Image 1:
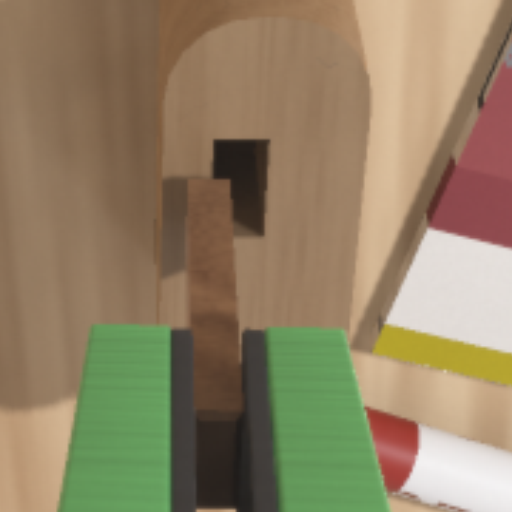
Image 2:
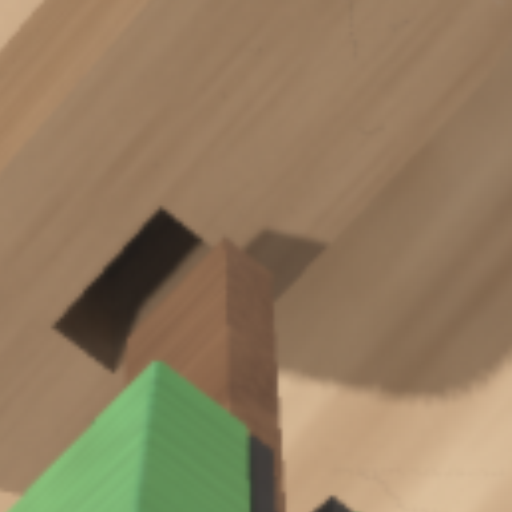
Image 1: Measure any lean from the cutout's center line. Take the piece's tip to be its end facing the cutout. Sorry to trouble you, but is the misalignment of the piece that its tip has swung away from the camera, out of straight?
Yes
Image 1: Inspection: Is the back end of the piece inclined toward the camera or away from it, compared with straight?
The back end is inclined 4° toward the camera.
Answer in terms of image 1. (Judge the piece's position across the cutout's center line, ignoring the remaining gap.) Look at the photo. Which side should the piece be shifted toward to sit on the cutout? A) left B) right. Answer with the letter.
B
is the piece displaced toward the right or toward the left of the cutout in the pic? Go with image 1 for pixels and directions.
toward the left
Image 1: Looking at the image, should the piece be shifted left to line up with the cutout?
No
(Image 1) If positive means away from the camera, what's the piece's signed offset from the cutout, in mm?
+3 mm
